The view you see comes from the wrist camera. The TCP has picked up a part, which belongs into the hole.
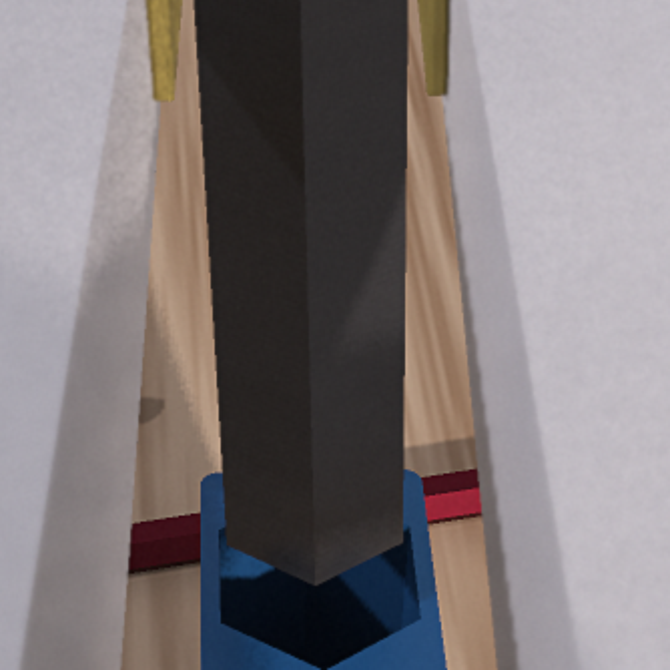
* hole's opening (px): (317, 573)
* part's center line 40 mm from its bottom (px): (302, 54)
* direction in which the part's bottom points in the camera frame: [0.03, 0.85, 0.52]
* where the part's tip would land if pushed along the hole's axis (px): (311, 566)
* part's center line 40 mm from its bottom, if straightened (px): (334, 54)
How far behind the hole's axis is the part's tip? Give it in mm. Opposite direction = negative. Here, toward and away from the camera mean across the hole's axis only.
1
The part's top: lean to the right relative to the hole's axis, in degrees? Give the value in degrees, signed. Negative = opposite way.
-3
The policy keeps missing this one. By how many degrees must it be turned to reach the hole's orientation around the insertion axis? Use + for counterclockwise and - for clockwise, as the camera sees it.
2°
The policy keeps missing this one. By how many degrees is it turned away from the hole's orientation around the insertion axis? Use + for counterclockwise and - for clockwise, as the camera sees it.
-2°
